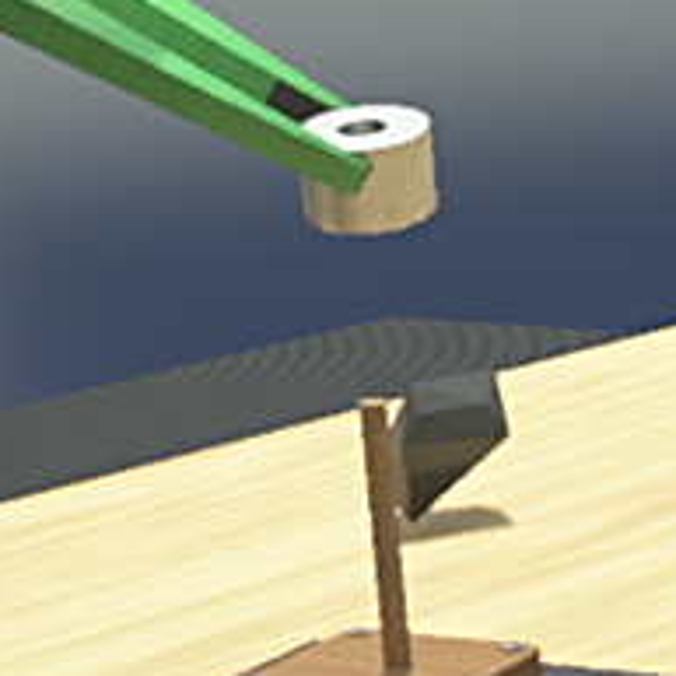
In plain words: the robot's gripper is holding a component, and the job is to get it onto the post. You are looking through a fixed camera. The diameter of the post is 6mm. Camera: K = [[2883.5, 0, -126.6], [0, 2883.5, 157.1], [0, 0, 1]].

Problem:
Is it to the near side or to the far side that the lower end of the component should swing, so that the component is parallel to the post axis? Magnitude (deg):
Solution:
Near side, 13.7 degrees
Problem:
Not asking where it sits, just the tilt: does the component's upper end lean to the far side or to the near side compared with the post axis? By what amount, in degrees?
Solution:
Near side, 13.7 degrees
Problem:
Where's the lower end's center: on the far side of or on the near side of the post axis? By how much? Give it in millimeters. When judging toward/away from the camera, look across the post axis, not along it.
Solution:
Can't tell exactly from this view: somewhere between 7.0 mm to the near side and 10.0 mm to the far side. I'd look again from closer, or from another side.
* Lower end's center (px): (370, 210)
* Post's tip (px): (372, 401)
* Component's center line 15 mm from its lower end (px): (363, 143)
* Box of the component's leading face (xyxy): [306, 187, 436, 234]
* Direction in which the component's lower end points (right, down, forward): [0.15, 0.94, 0.31]
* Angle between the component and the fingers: 61.0 degrees
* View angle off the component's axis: 69.6 degrees
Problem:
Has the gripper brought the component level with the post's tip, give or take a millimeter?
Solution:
No
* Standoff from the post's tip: 39.8 mm
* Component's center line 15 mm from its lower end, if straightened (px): (364, 139)
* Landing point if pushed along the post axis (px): (388, 395)
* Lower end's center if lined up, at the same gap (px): (354, 215)
